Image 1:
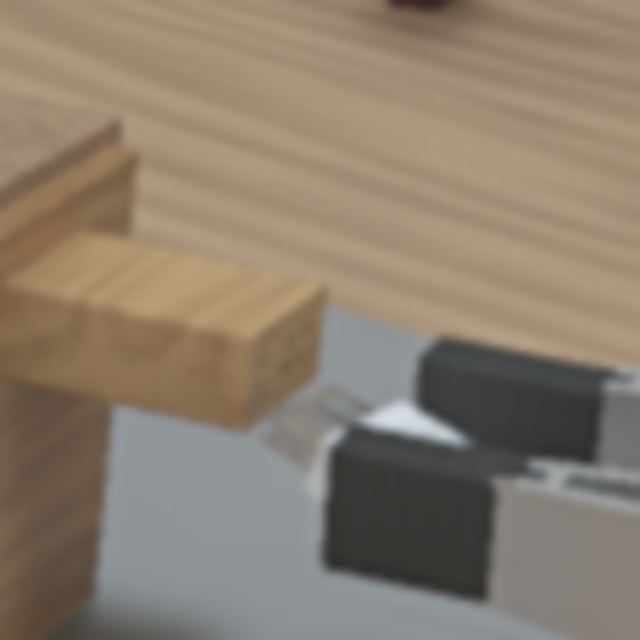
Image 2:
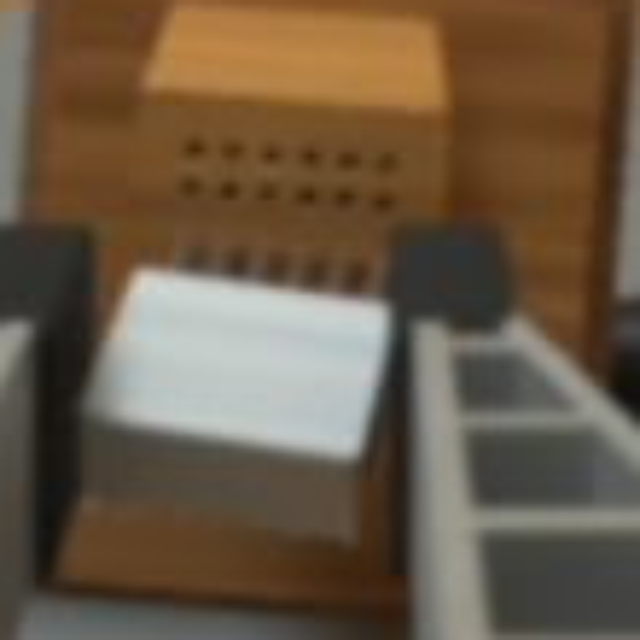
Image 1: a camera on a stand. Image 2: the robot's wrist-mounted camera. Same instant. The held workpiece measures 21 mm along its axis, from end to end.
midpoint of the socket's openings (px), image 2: [289, 177]
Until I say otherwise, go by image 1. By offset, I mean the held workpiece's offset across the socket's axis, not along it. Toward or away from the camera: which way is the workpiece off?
Away from the camera
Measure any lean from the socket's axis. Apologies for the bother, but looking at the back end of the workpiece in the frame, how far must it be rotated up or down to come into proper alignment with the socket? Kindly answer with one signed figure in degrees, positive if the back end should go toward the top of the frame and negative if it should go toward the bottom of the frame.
+18°
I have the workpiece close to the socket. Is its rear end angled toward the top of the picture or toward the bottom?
Bottom
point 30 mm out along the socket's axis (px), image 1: [570, 421]
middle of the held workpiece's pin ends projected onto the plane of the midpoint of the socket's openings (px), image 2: [284, 257]
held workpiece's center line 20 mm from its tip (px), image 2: [219, 463]
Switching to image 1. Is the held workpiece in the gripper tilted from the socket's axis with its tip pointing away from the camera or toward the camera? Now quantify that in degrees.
away, 2°
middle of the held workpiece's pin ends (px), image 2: [284, 264]
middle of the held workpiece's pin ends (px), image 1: [295, 410]
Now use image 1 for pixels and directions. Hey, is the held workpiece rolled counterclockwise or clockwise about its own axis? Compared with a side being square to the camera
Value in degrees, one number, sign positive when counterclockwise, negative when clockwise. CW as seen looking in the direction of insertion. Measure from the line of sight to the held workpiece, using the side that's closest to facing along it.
26
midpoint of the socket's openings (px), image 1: [286, 358]
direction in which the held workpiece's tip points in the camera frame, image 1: [-0.79, -0.53, 0.32]
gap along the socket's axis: 1 mm
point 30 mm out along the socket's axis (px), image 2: [272, 337]
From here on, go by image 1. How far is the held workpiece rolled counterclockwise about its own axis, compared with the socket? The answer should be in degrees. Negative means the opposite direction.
0
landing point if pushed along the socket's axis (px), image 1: [281, 407]
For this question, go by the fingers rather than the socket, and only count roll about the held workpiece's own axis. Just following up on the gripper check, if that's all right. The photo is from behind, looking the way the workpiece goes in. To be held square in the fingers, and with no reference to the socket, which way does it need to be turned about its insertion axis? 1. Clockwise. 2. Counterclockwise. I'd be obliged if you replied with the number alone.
2
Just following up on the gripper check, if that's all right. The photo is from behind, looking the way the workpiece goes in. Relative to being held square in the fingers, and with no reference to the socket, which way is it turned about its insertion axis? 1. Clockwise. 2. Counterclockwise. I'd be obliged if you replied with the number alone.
1
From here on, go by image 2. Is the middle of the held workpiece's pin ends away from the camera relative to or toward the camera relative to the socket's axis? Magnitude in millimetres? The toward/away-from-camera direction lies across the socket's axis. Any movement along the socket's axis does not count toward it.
away, 5 mm
